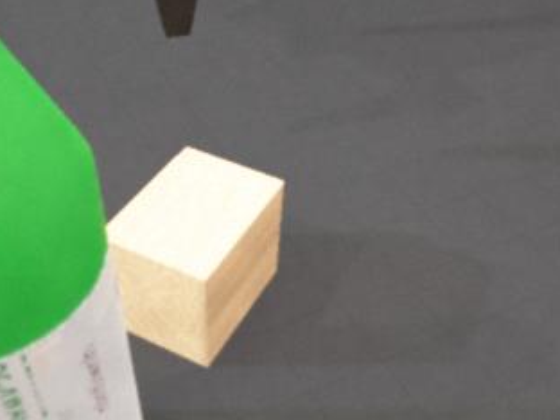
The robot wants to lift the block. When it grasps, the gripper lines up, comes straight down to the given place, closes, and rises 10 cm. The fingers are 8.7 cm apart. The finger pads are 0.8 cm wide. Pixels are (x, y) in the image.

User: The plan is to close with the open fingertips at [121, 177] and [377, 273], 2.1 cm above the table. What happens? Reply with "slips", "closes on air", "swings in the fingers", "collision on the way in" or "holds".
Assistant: holds
